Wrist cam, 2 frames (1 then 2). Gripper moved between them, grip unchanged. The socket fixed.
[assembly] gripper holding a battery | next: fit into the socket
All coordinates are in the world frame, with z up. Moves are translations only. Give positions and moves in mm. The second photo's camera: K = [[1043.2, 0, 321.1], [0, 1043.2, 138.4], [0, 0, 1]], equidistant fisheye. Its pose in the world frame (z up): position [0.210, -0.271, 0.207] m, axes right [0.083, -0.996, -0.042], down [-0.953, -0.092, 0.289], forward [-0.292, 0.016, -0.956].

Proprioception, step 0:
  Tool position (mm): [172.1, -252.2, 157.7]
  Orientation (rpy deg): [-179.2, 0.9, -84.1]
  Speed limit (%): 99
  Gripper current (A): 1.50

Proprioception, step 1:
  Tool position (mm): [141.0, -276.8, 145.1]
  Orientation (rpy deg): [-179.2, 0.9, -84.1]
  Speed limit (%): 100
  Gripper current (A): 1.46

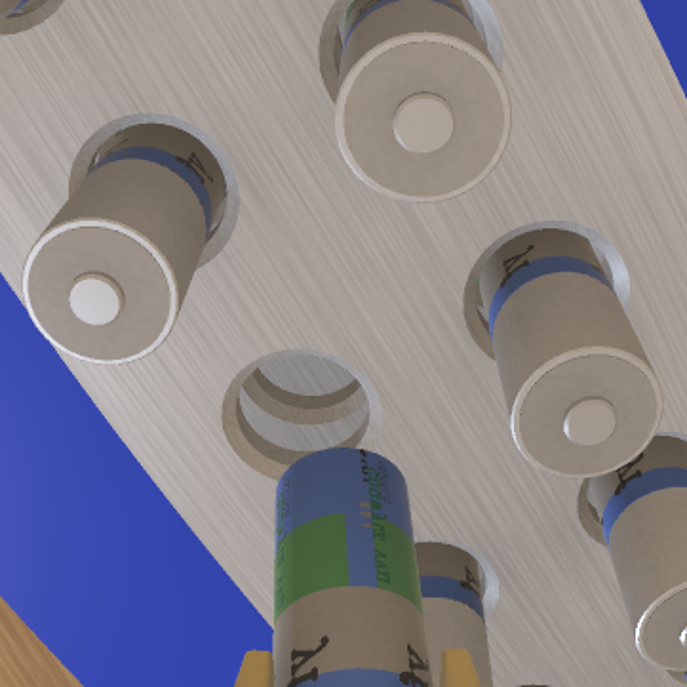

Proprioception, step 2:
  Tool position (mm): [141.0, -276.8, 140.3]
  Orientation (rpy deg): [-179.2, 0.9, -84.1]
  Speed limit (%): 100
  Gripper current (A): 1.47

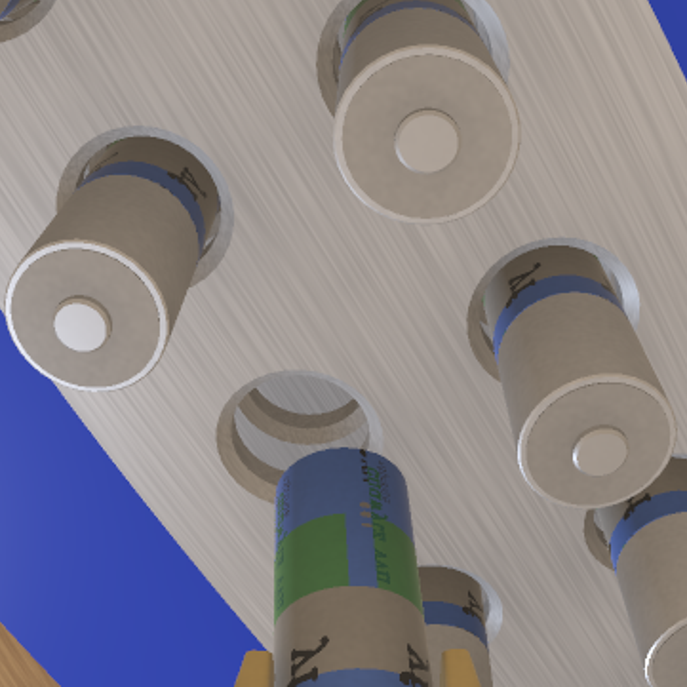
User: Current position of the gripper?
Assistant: [141.0, -276.8, 140.3]
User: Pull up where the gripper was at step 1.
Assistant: [141.0, -276.8, 145.1]
